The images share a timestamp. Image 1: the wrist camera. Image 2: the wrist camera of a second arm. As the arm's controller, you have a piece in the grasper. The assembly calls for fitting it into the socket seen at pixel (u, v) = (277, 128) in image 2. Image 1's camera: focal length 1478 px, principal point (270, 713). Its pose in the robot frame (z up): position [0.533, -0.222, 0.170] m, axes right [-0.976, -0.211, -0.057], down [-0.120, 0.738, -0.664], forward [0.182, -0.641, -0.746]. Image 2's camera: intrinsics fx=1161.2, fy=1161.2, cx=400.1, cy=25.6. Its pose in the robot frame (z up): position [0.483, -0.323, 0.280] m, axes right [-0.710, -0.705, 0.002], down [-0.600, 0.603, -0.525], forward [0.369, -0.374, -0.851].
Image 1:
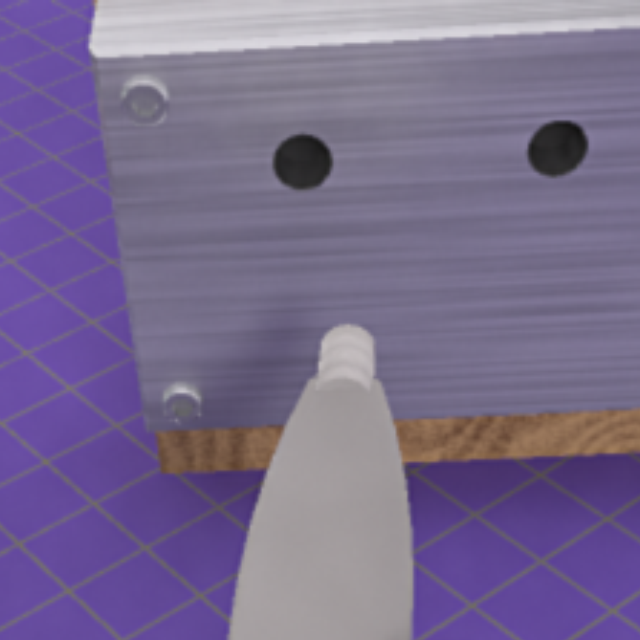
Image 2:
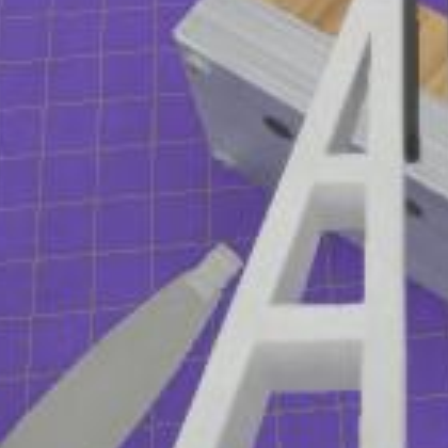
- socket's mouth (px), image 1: (302, 162)
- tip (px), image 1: (348, 347)
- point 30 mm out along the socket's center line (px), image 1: (307, 312)
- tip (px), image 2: (231, 254)
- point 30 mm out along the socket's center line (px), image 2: (177, 258)
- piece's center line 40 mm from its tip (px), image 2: (71, 431)
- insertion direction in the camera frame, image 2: [0.54, -0.72, 0.44]
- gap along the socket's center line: 22 mm
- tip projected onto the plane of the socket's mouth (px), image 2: (300, 161)
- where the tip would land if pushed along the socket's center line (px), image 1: (341, 238)
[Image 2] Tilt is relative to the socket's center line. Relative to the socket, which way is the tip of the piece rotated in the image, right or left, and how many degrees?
Right, 5.0 degrees
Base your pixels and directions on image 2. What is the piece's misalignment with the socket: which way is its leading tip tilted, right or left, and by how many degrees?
Right, 5.0 degrees
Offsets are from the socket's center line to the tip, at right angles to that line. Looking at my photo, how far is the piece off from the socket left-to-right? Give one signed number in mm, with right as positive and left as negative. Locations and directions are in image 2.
+7 mm
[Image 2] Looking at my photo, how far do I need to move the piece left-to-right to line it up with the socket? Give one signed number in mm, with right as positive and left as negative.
-7 mm
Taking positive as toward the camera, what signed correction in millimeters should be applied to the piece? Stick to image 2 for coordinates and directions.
+8 mm
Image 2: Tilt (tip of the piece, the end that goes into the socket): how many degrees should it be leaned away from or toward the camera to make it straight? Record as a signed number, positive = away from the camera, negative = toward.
2.2°
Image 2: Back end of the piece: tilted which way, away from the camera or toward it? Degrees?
Away from the camera, 2.2°
